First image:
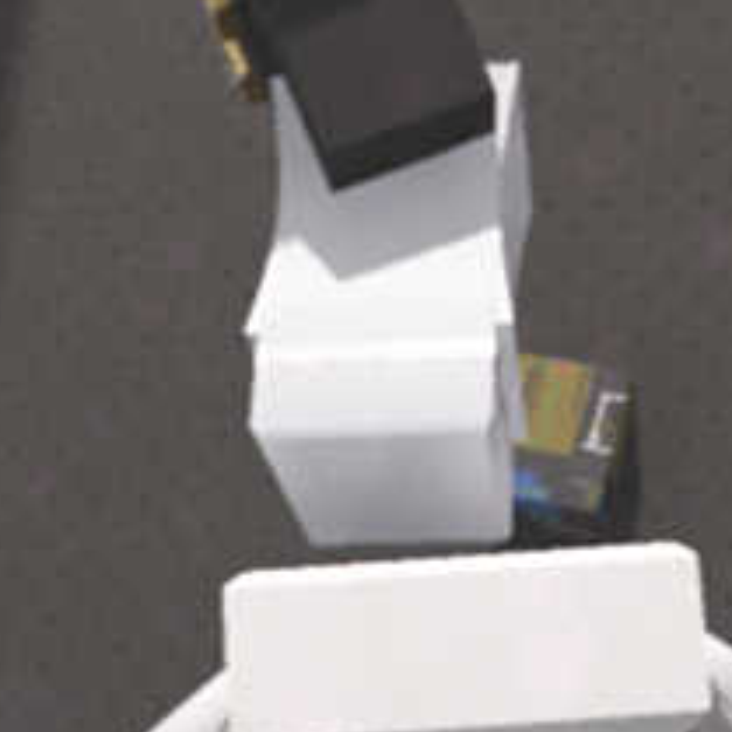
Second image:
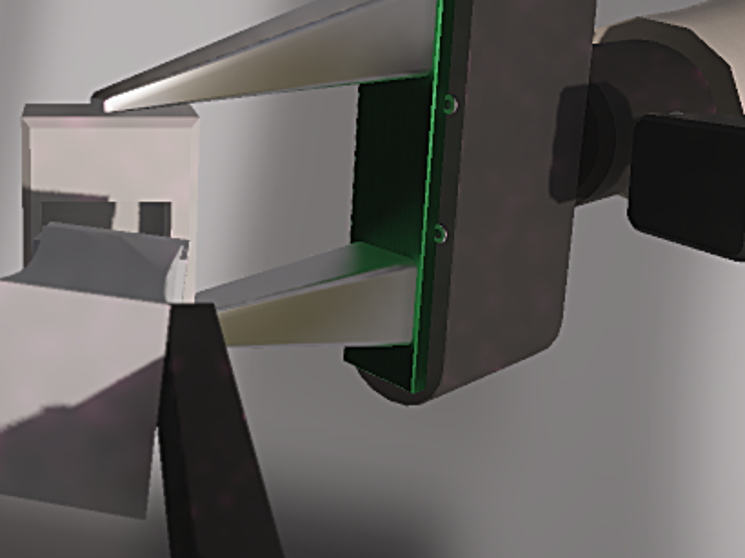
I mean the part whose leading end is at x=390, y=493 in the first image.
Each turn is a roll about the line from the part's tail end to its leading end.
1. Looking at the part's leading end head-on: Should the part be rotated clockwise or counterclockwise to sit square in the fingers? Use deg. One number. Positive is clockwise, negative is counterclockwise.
6
